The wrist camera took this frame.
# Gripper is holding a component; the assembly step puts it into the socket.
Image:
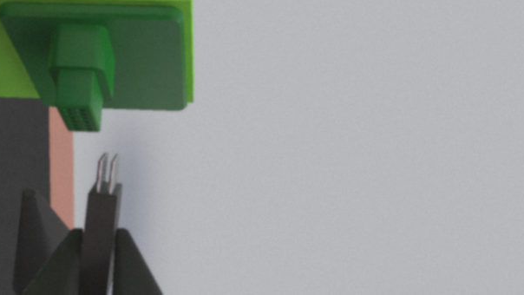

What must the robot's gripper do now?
Tilt the component's tail end 22 degrees to the near side, pivoting on its leading end. Twist it 3 degrees counterclockwise, as seen from its tail end. Move the component 7.0 mm left and 10.3 mm to the near side. Then guide it straight in.
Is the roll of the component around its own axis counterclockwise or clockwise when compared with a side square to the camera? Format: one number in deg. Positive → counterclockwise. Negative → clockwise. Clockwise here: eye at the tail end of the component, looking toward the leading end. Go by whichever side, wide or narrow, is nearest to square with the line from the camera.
4
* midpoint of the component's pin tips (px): (109, 156)
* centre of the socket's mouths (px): (78, 120)
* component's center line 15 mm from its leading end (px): (101, 227)
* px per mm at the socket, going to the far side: 1.5
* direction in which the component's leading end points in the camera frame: [0.11, -0.99, -0.01]
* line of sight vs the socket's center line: 73 degrees
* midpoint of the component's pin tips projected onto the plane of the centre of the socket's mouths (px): (111, 136)
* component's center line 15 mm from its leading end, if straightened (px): (104, 227)
